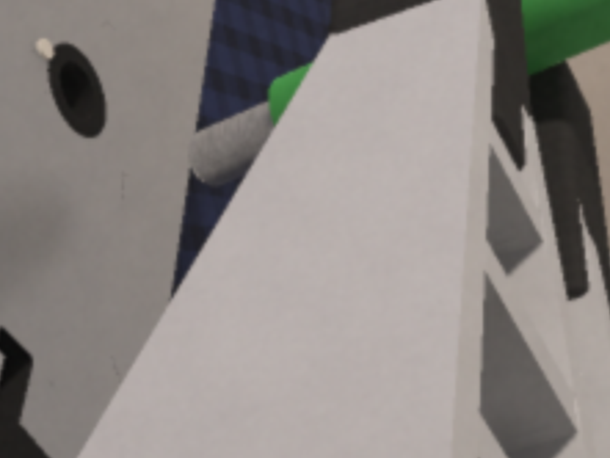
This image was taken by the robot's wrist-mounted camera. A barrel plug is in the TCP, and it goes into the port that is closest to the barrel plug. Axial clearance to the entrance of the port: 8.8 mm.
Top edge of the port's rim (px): (67, 61)

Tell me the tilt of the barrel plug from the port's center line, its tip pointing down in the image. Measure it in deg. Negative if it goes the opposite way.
+3

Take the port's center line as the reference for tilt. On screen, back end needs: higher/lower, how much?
Lower, 3°
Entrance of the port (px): (77, 90)

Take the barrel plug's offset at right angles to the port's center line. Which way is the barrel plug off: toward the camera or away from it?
Away from the camera, 1.5 mm.

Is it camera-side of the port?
No.
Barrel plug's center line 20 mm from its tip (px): (377, 86)
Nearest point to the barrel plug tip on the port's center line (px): (155, 59)

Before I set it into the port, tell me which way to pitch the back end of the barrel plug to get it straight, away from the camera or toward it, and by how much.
Away from the camera by 5°
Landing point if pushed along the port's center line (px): (121, 191)
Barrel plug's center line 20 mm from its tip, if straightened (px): (388, 94)
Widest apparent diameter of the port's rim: 61 px
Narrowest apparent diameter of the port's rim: 30 px
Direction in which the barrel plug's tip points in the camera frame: [-0.85, 0.40, 0.34]
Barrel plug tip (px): (200, 162)

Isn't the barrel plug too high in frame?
No
